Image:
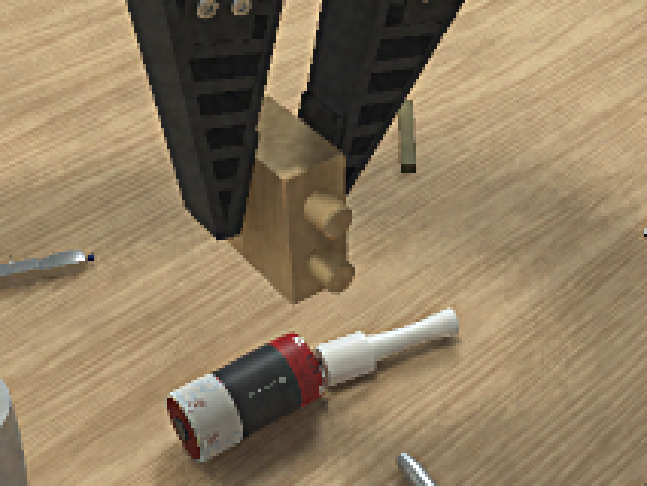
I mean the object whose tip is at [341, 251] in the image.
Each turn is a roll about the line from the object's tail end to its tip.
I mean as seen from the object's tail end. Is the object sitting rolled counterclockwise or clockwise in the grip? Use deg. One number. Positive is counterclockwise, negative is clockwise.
-14
